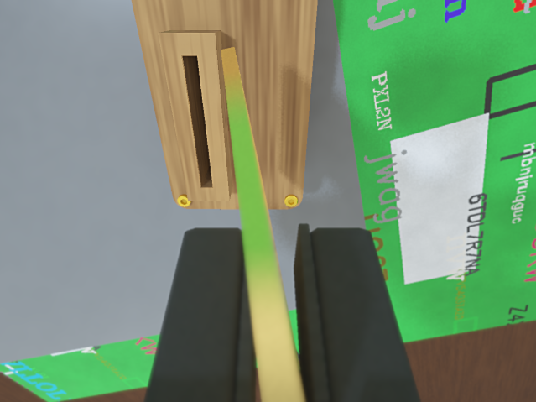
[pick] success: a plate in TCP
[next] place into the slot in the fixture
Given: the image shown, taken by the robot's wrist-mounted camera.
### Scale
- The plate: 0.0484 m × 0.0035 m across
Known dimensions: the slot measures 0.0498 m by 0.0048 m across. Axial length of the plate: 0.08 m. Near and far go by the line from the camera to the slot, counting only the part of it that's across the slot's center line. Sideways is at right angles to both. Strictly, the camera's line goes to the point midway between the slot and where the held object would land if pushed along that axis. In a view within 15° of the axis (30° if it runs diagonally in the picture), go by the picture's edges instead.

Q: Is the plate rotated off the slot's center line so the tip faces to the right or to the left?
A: Left

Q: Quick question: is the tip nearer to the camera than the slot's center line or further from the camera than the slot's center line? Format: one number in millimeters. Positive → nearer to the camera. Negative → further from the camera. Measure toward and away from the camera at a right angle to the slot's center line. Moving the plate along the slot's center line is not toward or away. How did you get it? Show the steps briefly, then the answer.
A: Tip at (245, 128), slot at (199, 130)
Gap along the axis ≈ 17.0 mm
Pushed straight in, it lands at (248, 112)
Its miss has a component of 36.9 px nearer to the camera
Scale that way ≈ 2.62 px/mm
Offset = 36.9 / 2.62 = 14.1 mm
Answer: +14.1

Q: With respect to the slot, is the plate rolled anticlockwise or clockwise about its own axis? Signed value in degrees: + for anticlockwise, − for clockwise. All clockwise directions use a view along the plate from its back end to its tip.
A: +9

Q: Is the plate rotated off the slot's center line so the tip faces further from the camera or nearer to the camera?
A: Nearer

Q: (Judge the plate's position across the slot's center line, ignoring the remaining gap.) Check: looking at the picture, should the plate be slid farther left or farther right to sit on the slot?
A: Farther left

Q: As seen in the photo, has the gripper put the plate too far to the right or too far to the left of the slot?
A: It has put it too far to the right.

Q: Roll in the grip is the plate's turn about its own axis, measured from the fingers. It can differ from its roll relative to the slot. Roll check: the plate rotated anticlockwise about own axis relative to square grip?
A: Yes
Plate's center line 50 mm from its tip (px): (271, 274)
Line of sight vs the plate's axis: 35 degrees
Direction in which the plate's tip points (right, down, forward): [-0.15, -0.75, 0.65]
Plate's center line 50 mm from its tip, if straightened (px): (226, 228)
